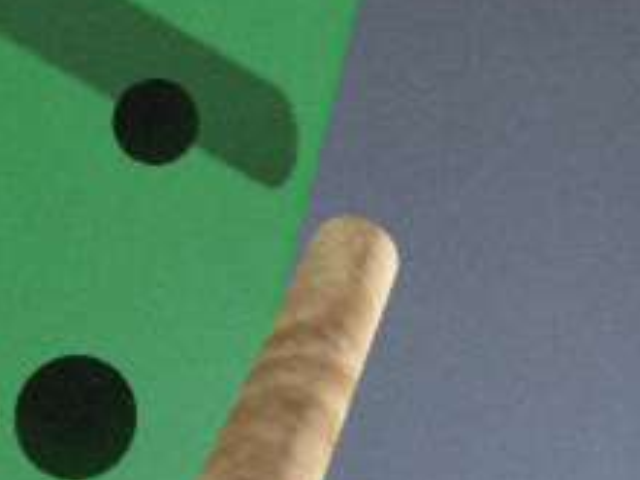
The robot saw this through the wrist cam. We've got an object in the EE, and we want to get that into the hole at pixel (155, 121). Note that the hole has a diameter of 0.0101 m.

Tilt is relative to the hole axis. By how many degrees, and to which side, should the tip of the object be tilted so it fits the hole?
24° to the left
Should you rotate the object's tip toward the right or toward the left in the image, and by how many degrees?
Toward the left, 24°
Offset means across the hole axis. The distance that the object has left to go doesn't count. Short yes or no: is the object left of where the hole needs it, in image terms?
No
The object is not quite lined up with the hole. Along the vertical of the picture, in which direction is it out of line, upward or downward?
Downward
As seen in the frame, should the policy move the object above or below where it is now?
Above
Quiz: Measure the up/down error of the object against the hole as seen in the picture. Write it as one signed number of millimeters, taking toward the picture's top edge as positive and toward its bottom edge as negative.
-13.0 mm
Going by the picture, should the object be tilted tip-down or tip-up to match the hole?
tip-down
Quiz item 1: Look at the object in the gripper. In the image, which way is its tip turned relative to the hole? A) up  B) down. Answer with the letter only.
A
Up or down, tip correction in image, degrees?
Down 18°
